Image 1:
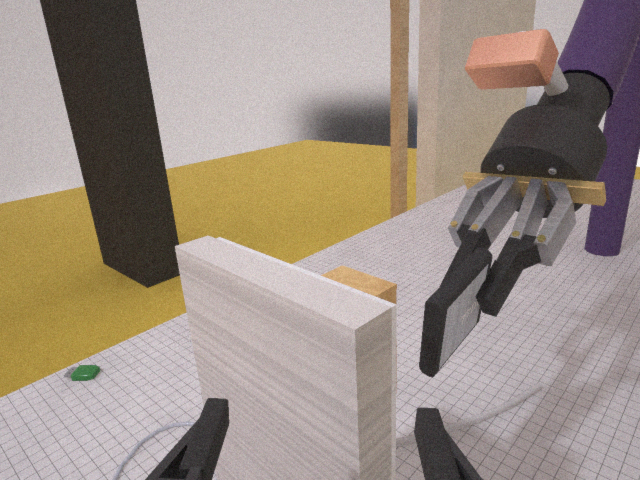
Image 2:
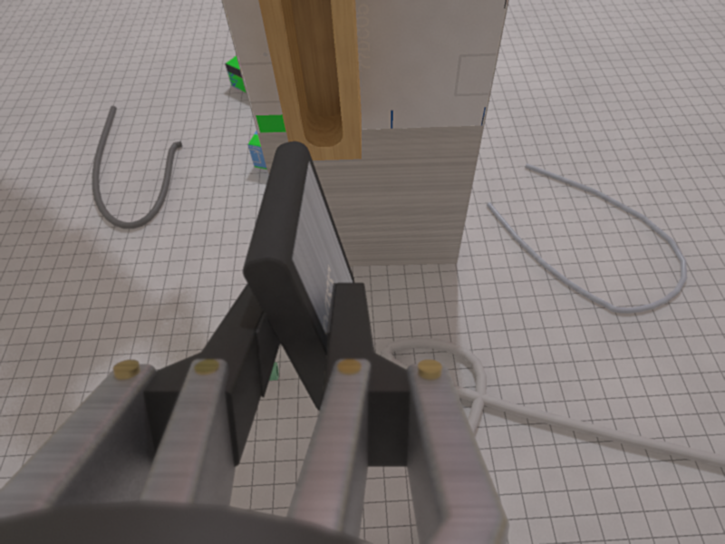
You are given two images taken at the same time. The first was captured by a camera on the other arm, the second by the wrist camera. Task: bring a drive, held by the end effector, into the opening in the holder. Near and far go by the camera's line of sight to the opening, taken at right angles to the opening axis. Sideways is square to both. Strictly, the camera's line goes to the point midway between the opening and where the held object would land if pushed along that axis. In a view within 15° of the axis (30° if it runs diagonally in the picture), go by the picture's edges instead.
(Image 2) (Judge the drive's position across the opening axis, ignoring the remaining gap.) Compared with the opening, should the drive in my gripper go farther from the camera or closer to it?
It should go closer to the camera.
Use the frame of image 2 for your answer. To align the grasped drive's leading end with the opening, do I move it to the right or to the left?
Left
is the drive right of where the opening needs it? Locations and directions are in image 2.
yes
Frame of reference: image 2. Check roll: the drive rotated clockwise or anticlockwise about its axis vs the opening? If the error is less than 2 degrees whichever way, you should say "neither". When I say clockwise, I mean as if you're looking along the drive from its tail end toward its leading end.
Anticlockwise
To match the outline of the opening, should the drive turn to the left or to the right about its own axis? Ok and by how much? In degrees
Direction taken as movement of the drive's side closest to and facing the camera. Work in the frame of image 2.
11.6 degrees right
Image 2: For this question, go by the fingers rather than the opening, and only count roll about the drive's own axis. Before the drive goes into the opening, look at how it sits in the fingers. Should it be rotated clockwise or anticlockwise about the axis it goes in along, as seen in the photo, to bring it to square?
It should be rotated clockwise.
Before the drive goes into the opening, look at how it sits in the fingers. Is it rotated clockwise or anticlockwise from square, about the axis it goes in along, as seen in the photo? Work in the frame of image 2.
It's rotated anticlockwise from square.
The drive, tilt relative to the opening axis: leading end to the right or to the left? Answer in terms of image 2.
Right
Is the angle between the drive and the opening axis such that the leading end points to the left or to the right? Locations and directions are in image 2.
Right
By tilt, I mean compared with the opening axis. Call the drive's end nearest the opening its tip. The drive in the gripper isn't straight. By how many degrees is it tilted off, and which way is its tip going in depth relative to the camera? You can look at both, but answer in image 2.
13.6°, tip away from the camera
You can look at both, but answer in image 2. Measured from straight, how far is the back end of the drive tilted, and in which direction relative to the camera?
13.6°, toward the camera
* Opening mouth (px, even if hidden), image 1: (369, 354)
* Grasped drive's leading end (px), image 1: (429, 341)
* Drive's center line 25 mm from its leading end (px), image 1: (452, 315)
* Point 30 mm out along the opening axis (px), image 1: (407, 328)
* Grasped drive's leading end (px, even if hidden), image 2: (319, 223)
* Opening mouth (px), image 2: (315, 76)
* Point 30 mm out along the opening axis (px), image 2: (311, 130)
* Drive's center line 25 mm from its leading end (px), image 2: (313, 272)
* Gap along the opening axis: 53.4 mm
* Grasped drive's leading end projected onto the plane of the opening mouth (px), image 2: (325, 121)
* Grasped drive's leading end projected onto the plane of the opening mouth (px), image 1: (367, 389)
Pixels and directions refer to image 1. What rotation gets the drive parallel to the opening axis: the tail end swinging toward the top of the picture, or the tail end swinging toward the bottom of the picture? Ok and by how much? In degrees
9.1 degrees down
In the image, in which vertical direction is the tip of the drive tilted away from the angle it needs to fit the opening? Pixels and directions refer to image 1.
Down
